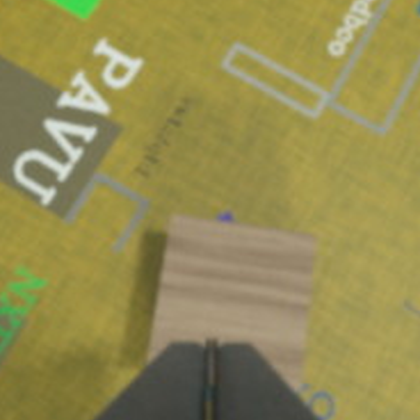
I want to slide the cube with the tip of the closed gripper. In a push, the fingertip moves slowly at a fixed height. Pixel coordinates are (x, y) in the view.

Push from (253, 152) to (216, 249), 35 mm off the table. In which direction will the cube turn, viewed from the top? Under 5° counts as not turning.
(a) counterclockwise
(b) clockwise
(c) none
a

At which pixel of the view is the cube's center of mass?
(232, 303)

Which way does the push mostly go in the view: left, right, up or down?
down
